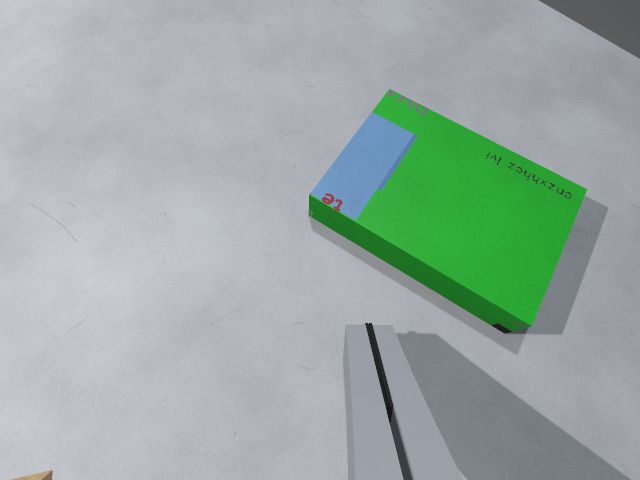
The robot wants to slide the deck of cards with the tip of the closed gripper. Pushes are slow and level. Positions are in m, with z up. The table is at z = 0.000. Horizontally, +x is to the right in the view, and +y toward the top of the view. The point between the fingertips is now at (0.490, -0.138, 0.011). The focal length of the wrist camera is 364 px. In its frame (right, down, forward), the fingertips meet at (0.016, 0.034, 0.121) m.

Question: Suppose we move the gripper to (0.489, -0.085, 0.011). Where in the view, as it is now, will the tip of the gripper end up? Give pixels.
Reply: (358, 200)

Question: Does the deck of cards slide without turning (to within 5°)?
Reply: No
